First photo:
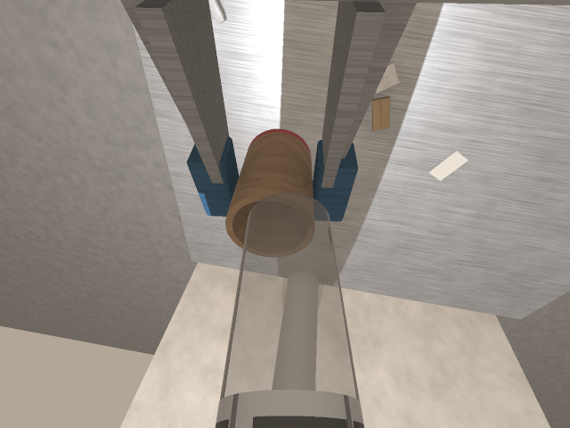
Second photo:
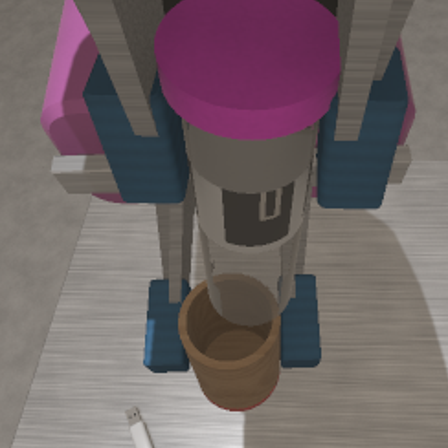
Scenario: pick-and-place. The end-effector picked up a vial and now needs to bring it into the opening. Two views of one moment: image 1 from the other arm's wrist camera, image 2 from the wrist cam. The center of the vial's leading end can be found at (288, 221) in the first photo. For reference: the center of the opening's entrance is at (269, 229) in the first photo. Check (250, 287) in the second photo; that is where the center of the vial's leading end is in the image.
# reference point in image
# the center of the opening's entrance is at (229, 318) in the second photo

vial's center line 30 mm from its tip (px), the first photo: (289, 360)
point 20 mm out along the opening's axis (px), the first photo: (260, 299)
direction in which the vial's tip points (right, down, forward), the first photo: [0.01, -0.70, 0.71]
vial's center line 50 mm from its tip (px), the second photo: (250, 154)
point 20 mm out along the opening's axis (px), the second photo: (221, 278)
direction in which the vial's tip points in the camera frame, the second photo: [-0.04, 0.57, 0.82]
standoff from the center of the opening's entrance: 2.8 mm
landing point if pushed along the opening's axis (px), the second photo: (250, 293)
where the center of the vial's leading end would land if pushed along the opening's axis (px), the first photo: (289, 213)
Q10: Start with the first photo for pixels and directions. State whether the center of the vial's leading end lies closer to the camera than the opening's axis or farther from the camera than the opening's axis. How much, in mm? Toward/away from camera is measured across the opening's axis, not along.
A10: closer, 6.6 mm
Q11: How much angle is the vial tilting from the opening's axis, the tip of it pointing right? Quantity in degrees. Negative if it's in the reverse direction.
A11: -3
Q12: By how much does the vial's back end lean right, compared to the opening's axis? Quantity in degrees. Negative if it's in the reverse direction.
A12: +3
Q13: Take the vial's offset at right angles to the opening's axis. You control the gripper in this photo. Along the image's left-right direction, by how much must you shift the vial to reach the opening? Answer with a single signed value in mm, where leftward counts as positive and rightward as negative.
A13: +4.5 mm
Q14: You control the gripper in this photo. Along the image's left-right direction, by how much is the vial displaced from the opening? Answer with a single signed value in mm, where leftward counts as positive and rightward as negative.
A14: -4.5 mm
